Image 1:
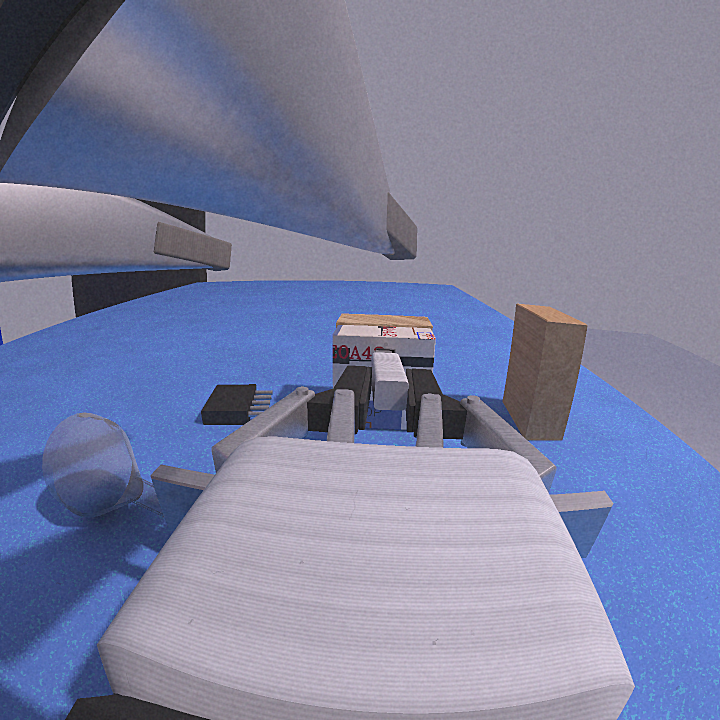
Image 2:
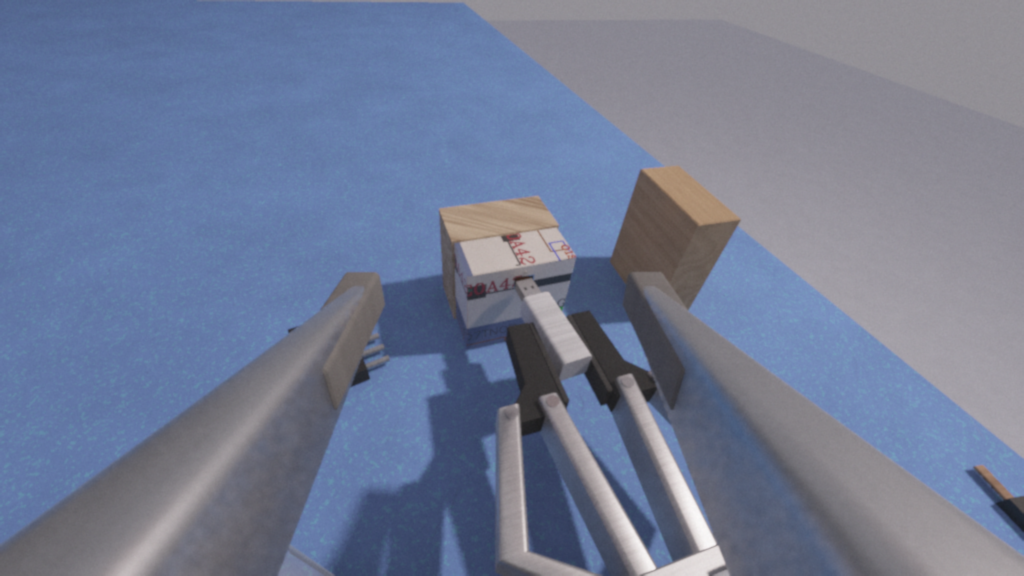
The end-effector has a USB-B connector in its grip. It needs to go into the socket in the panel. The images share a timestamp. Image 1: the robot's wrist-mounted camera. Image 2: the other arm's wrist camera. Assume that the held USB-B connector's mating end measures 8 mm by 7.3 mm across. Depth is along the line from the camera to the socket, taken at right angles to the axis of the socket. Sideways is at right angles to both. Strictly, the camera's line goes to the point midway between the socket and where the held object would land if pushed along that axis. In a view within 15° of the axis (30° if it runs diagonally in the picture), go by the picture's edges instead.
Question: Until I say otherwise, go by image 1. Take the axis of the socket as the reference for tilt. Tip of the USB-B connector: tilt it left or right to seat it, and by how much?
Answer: Right by 4.3°

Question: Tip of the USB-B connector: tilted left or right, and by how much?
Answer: Left by 4.3°
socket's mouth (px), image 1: (385, 357)
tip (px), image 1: (383, 357)
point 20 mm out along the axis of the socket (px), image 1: (385, 370)
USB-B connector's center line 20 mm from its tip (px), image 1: (385, 370)
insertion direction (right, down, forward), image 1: [0.08, -0.31, 0.95]
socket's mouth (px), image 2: (523, 283)
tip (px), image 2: (522, 285)
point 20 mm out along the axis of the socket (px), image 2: (539, 314)
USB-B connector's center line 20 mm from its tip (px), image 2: (542, 316)
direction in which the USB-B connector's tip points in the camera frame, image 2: [-0.39, -0.67, 0.64]
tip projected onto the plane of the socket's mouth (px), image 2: (521, 282)
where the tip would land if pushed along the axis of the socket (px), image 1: (383, 356)

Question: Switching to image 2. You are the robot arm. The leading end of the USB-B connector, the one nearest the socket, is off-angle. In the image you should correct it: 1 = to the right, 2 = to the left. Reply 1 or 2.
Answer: 1

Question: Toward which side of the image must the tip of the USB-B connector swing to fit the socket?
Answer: Right
